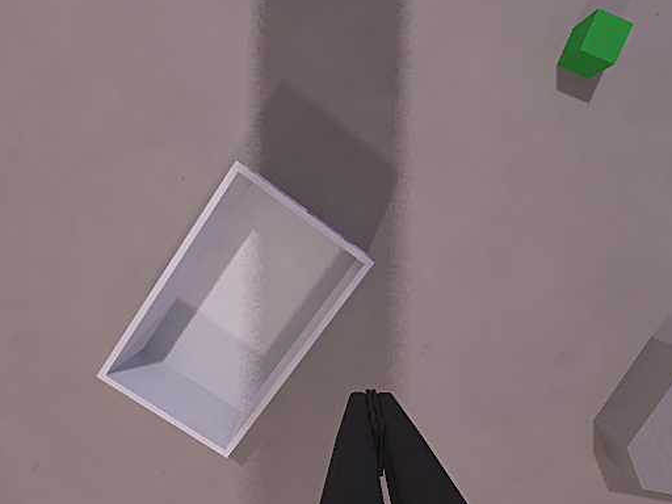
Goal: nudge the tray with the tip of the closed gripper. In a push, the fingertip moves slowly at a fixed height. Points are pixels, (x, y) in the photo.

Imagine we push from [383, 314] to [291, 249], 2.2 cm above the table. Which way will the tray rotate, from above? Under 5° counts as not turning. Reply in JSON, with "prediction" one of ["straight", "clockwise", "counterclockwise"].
{"prediction": "counterclockwise"}
